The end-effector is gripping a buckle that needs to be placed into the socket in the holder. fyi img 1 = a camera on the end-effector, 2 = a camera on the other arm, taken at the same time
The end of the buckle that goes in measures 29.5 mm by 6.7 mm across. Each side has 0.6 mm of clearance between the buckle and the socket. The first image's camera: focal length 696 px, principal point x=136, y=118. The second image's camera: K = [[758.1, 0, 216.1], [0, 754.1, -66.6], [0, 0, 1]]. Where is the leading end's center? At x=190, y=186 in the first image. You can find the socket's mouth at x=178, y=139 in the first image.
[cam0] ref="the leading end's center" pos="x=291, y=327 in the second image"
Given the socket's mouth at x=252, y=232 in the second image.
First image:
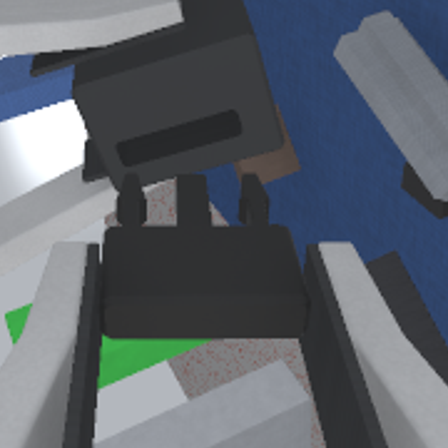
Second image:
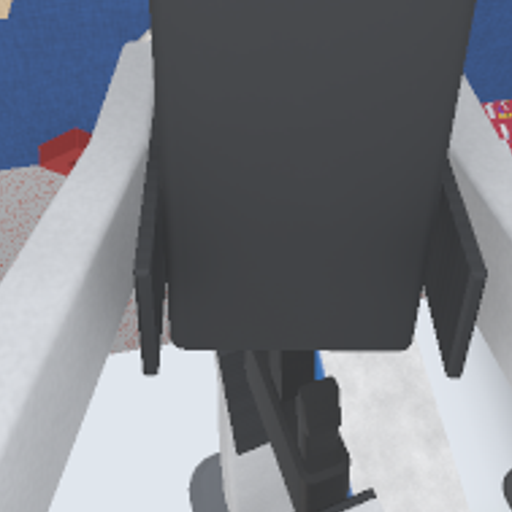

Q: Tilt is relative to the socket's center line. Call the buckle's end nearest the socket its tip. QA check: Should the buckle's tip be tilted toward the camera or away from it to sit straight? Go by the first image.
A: The tip should be tilted 3° toward the camera.
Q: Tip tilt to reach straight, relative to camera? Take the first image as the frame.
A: 3° toward the camera.
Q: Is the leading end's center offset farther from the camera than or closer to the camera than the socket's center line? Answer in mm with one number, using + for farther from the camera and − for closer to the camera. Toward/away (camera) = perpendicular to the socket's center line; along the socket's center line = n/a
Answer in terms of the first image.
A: -7.9
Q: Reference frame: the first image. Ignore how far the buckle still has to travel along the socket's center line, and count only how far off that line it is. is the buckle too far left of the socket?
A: no
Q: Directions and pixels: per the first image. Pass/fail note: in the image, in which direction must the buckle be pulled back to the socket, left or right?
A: Left
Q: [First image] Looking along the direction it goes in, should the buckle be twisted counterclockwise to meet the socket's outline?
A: Yes.
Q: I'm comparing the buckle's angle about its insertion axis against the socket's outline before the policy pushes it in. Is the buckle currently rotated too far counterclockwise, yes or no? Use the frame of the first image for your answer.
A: No.
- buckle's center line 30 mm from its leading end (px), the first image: x=201, y=294
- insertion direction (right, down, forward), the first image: [-0.02, -0.55, 0.84]
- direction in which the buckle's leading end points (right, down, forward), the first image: [0.00, -0.51, 0.86]
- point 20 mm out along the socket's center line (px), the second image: x=251, y=312
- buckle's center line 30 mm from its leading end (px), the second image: x=292, y=422
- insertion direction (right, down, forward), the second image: [-0.01, -0.88, -0.48]
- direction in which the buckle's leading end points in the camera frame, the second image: [-0.05, -0.88, -0.47]
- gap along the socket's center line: 28.1 mm
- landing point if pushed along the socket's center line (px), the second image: x=298, y=219
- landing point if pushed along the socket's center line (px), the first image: x=180, y=111
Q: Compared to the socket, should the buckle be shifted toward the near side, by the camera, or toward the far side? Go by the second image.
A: Toward the near side, 3.3 mm.
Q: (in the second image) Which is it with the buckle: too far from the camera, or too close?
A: Too far from the camera, 3.3 mm.
